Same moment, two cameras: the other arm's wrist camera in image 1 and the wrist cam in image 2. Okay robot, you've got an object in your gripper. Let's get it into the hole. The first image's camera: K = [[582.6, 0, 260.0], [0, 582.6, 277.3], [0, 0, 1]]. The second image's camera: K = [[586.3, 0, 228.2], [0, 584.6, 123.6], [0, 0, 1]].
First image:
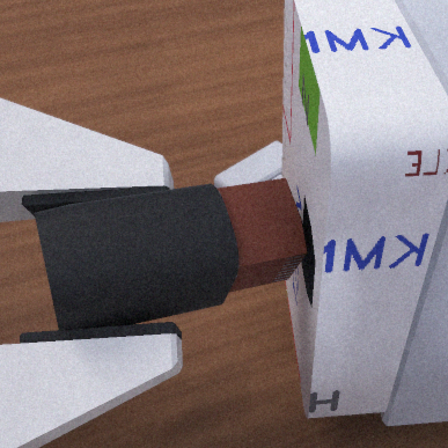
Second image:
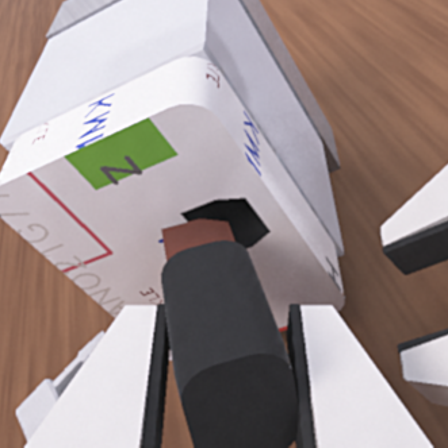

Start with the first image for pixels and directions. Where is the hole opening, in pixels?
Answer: (307, 256)
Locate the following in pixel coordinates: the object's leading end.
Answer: (286, 233)
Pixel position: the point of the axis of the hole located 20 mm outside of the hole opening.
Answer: (202, 263)
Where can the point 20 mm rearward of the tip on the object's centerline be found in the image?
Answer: (190, 251)
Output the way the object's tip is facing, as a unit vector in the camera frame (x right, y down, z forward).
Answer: [0.92, -0.19, 0.34]
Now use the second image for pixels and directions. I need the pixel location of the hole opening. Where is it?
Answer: (228, 226)
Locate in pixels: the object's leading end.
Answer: (201, 251)
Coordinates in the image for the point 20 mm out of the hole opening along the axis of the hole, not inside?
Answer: (228, 299)
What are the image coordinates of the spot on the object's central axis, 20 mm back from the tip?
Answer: (215, 308)
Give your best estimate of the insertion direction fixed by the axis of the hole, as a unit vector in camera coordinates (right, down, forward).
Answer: [0.00, -0.61, 0.79]
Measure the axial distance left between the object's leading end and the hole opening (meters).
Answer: 0.0032
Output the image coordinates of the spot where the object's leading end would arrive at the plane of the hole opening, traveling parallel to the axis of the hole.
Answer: (201, 241)
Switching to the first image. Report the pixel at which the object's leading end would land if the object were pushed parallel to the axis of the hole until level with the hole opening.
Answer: (301, 232)
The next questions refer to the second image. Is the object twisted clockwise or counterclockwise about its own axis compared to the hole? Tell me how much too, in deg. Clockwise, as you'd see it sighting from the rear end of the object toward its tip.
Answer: 20.2° clockwise
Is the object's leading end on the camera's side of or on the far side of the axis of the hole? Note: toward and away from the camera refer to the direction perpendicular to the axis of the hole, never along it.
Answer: far side
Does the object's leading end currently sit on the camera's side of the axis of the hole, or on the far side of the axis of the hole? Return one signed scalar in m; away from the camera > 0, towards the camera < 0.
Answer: 0.0054
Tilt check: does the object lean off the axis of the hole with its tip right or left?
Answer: left
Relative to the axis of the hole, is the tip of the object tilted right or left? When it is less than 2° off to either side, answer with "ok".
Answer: left
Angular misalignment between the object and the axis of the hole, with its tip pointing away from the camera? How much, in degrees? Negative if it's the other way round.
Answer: 15.6
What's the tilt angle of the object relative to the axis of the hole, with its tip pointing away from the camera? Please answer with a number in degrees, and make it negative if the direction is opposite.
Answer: 15.6
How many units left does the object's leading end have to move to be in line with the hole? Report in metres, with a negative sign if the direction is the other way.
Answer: -0.0063
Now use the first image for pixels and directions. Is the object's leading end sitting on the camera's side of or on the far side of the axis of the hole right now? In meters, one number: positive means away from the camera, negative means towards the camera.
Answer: 0.0068
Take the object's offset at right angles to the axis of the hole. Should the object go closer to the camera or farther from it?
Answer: Closer
